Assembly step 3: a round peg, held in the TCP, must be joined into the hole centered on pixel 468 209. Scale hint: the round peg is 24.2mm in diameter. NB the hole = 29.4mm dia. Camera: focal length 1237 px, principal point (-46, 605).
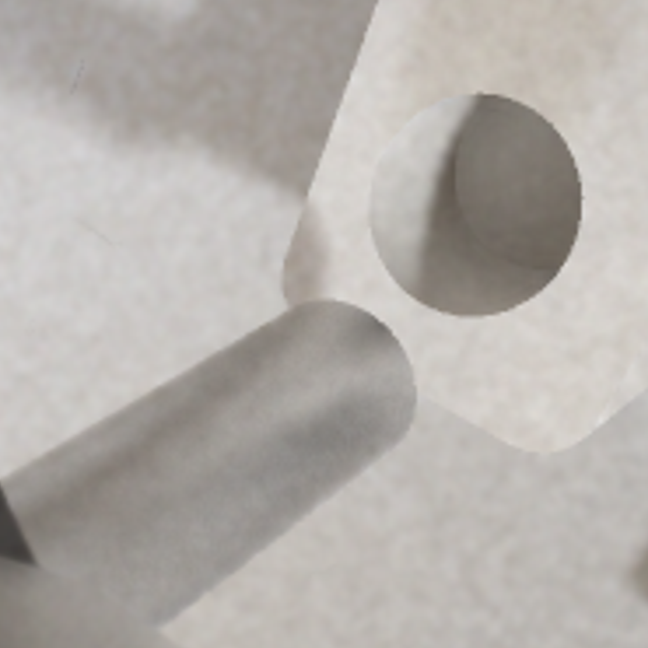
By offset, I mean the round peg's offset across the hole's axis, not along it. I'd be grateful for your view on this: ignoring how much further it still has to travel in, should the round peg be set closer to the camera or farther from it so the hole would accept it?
closer

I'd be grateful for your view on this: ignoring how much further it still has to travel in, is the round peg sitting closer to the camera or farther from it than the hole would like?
farther

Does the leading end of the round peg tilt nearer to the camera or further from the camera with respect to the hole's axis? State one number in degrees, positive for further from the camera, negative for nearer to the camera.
-1.5

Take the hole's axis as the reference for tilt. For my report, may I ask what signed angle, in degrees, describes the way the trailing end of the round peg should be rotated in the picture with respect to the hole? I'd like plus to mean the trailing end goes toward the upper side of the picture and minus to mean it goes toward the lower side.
+2.6°

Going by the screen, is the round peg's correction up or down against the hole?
The correction is up on the screen.

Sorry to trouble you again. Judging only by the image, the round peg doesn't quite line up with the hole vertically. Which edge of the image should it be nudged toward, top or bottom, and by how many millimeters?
Top, 12.4 mm
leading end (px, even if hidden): (340, 380)
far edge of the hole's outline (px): (380, 259)
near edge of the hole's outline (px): (570, 151)
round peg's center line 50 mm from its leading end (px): (114, 533)
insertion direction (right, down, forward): [0.70, -0.41, 0.58]
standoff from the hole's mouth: 18.8 mm
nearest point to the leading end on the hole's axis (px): (400, 242)
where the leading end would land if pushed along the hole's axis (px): (407, 342)
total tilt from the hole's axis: 3.0°
